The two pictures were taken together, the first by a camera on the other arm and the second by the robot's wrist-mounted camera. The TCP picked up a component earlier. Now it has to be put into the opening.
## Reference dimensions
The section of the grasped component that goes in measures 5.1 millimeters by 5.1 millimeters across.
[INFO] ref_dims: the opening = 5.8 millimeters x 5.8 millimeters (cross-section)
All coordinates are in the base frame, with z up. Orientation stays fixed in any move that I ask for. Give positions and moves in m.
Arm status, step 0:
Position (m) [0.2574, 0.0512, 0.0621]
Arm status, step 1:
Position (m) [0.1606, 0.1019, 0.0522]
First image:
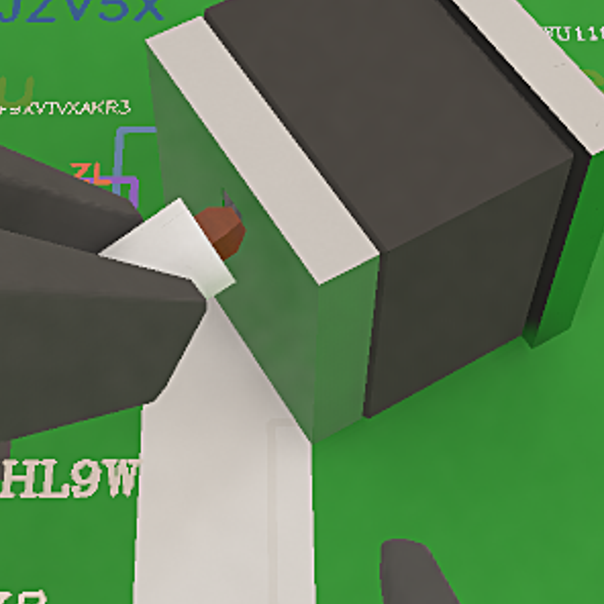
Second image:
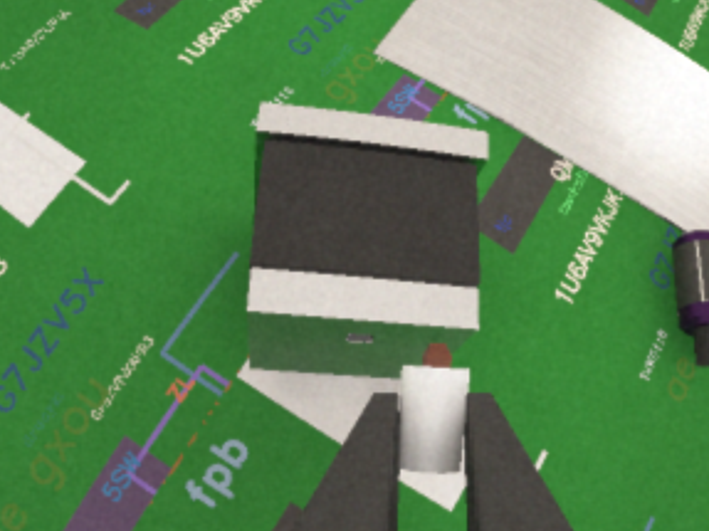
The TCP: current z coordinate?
0.0522
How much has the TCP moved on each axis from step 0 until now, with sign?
[-0.0968, 0.0507, -0.0099]
